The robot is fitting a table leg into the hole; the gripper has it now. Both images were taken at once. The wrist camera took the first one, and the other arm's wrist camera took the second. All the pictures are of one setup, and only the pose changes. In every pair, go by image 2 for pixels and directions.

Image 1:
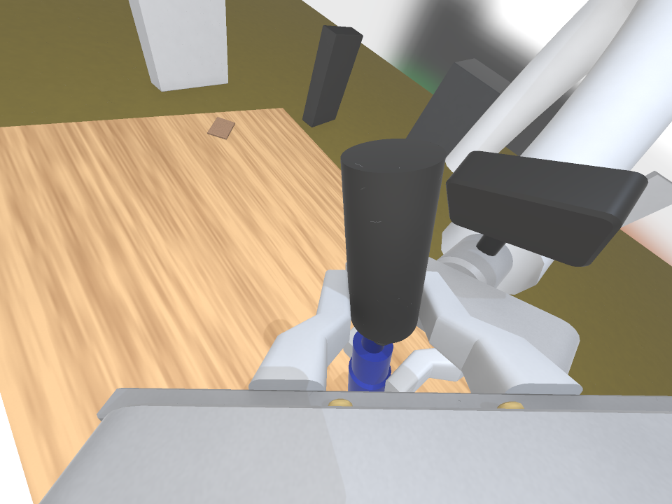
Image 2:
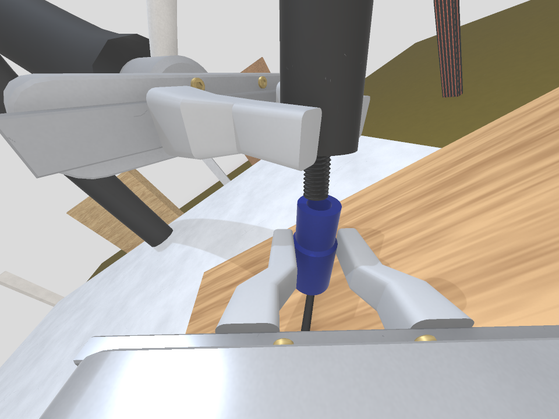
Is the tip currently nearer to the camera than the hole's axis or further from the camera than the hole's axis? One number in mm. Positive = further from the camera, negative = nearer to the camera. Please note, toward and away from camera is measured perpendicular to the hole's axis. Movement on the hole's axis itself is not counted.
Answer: -3.2
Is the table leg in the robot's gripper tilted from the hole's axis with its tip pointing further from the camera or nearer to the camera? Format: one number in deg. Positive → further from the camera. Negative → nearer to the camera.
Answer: -7.4
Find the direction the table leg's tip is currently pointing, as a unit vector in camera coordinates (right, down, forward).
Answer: [0.03, 0.91, 0.42]
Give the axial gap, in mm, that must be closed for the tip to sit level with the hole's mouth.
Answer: 5.3 mm

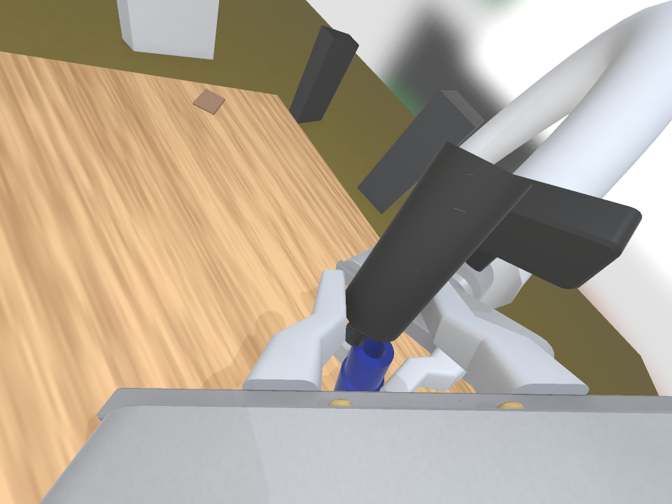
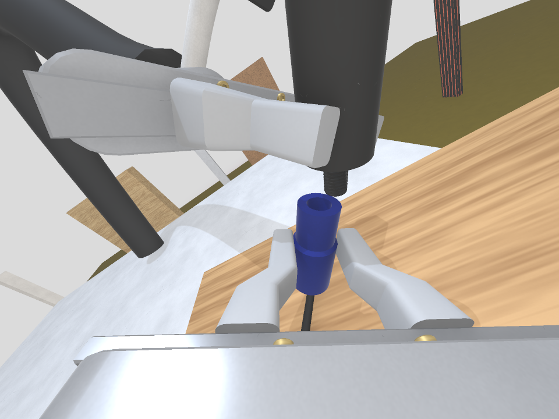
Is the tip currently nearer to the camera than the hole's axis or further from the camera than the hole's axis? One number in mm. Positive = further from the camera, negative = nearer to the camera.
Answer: 8.1
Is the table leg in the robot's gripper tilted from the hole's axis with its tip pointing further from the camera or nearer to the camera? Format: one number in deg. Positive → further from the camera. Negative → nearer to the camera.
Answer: 11.3
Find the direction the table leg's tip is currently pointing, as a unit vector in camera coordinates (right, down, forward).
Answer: [0.19, 0.73, 0.65]
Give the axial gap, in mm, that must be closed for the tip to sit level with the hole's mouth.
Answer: 3.2 mm

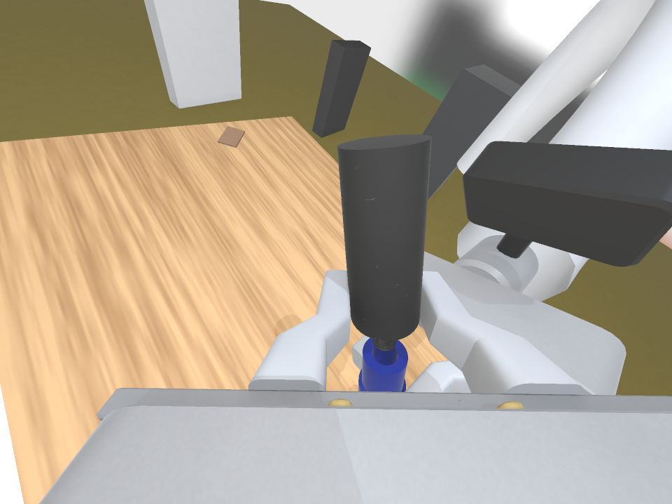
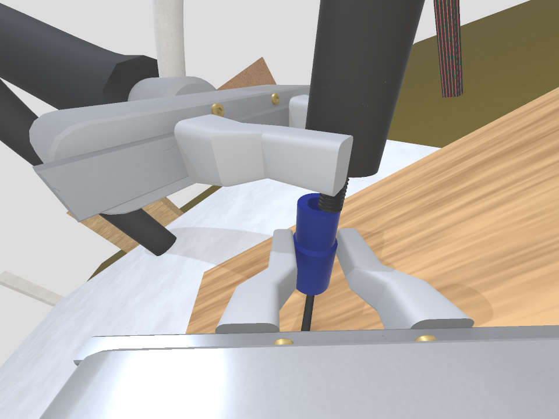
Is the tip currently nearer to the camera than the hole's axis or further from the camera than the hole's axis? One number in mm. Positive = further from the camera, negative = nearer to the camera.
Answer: -2.5
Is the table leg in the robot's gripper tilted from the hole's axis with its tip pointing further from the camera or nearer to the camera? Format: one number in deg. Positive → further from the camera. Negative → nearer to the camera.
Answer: -3.8
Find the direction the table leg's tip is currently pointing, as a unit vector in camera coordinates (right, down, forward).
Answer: [-0.04, 0.87, 0.49]
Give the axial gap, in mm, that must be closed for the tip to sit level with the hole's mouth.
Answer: 0.5 mm

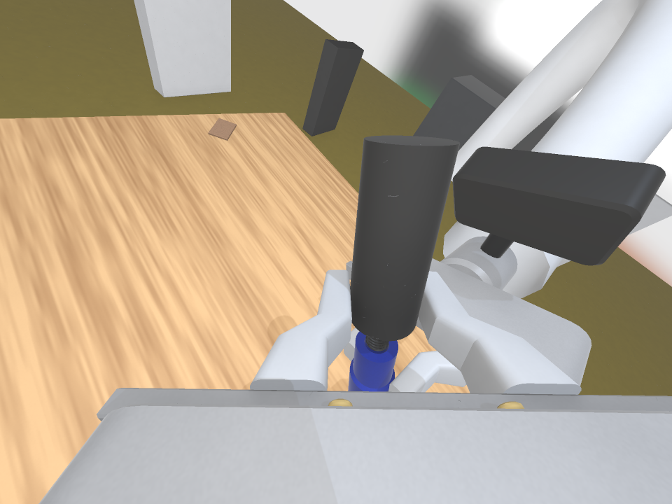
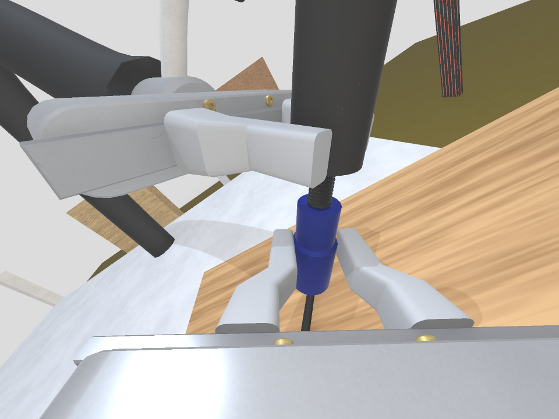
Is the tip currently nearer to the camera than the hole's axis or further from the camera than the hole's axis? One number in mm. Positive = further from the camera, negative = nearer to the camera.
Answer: 0.0
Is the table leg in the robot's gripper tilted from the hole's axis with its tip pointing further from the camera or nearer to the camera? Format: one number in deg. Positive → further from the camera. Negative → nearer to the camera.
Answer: 0.0
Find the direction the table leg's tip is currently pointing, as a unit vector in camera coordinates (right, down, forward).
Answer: [0.01, 0.84, 0.54]
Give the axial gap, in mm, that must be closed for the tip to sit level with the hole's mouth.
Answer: 0.5 mm
